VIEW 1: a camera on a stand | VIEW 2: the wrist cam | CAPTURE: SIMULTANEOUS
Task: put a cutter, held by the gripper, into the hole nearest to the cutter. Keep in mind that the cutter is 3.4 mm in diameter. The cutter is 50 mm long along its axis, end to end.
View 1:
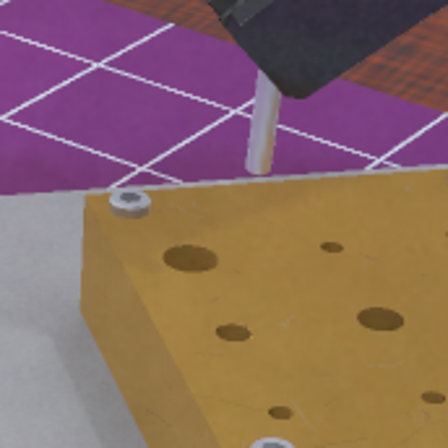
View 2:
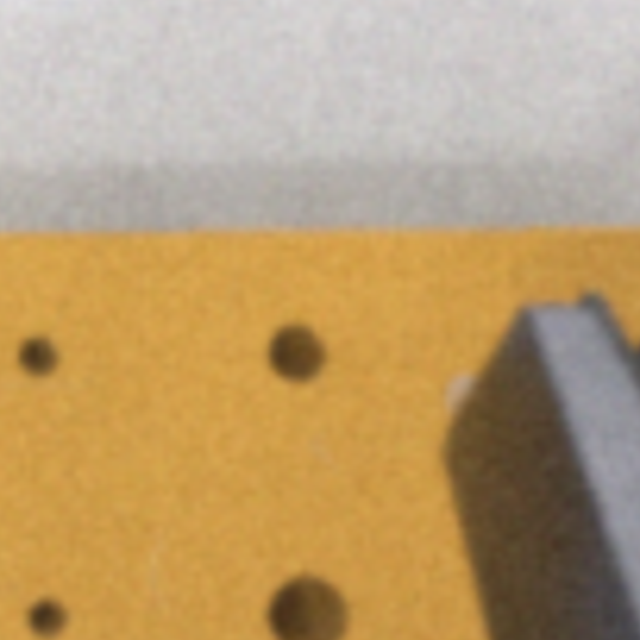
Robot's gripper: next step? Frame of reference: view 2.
Tilt the cutter's tail end 7° to the far side, pivoting on its leading end. Move the cutter 1.7 mm toward the top of the picture and 0.8 mm to the near side. Then slide it straight in.
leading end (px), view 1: [258, 169]
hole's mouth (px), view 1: [233, 332]
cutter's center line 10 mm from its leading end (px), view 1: [266, 105]
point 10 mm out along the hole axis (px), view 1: [238, 268]
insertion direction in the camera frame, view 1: [-0.09, 0.84, 0.54]
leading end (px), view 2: [467, 398]
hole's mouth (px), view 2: [297, 353]
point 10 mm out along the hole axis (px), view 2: [357, 361]
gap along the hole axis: 24.6 mm
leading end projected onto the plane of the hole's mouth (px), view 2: [305, 375]
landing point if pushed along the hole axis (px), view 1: [245, 329]
